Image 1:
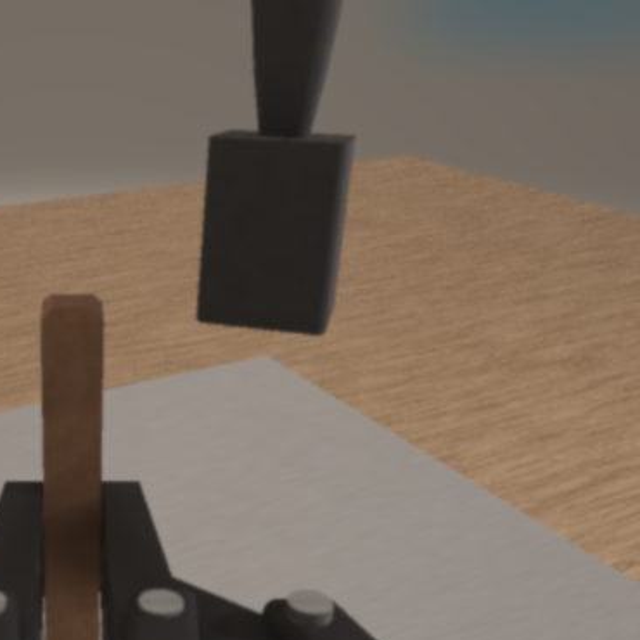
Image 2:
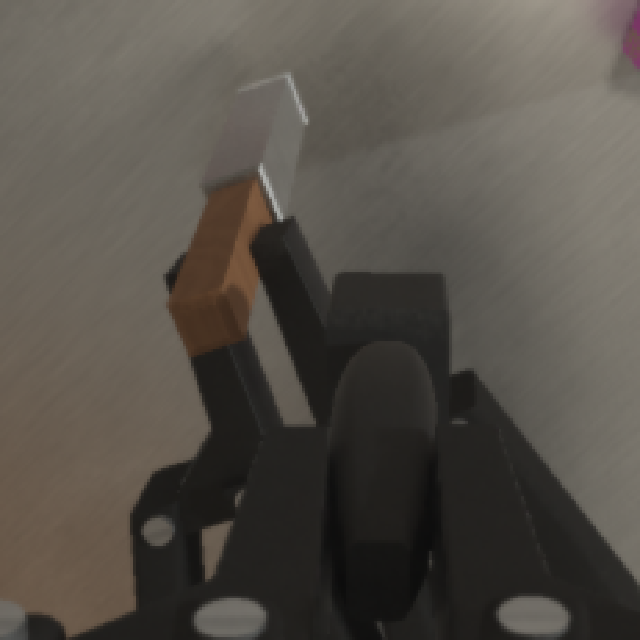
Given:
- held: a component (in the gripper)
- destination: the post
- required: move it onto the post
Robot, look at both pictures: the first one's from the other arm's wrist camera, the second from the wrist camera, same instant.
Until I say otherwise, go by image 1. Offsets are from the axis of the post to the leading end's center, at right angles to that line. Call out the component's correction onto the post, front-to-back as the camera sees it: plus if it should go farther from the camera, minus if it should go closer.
+5.1 mm
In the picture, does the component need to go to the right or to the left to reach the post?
It needs to go to the left.
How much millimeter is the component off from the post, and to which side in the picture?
23.5 mm to the right
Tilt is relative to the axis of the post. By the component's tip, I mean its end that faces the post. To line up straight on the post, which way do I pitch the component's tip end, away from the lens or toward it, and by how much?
Away from the lens, 7°
